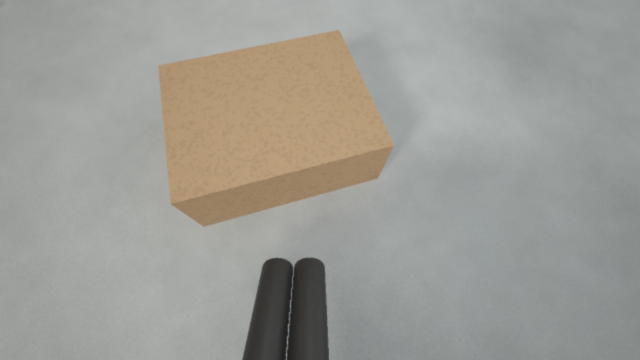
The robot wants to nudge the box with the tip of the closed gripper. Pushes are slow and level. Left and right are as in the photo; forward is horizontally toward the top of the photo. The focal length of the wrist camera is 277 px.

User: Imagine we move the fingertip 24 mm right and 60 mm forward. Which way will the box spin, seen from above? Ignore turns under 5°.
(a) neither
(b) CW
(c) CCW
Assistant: c

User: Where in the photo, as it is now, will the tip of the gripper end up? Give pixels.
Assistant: (353, 127)

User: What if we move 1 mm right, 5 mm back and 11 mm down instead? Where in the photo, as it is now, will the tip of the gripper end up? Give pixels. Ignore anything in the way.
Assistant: (297, 284)
